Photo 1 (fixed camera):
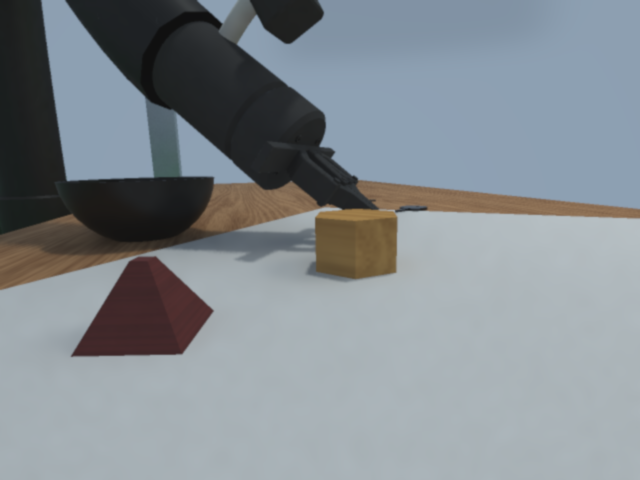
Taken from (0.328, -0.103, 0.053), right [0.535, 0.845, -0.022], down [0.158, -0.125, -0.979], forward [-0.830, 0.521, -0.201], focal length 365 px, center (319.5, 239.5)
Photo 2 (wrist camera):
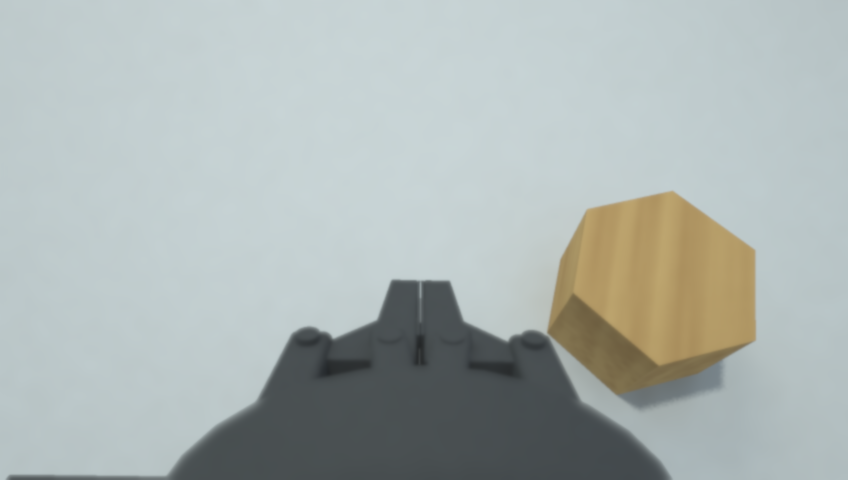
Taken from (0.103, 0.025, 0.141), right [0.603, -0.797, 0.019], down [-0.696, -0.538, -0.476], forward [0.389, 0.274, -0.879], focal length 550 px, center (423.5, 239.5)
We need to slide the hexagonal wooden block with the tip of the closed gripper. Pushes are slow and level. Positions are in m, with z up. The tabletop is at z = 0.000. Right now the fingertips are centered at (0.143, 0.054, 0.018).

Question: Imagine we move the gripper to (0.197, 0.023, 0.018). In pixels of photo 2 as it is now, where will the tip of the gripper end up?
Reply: (636, 218)

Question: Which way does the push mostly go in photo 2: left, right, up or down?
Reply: right

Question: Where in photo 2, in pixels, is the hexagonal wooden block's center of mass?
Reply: (644, 294)

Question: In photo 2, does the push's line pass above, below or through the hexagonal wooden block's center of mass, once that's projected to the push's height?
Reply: Above it

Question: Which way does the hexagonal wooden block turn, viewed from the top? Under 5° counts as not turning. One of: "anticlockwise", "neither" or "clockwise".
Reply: clockwise
